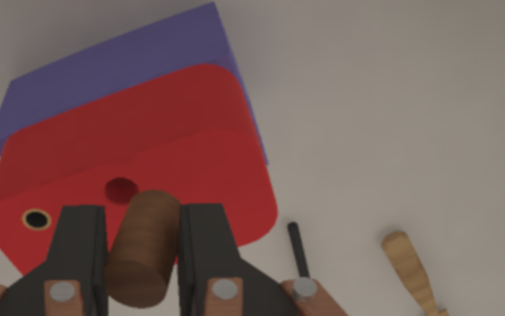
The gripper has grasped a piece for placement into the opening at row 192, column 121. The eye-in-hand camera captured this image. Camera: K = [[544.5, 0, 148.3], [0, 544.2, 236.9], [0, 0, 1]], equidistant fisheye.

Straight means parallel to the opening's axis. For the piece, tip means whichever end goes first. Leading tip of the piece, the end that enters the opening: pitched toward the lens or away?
Away
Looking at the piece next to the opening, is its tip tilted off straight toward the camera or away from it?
Its tip is tilted off away from the camera.
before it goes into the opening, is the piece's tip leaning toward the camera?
no
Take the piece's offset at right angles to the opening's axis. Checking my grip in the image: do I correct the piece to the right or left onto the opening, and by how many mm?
Left, 11 mm
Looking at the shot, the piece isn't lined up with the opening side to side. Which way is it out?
Right
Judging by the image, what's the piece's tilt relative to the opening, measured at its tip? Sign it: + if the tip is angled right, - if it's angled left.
13°
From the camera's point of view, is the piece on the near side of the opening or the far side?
The near side.
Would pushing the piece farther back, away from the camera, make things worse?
No
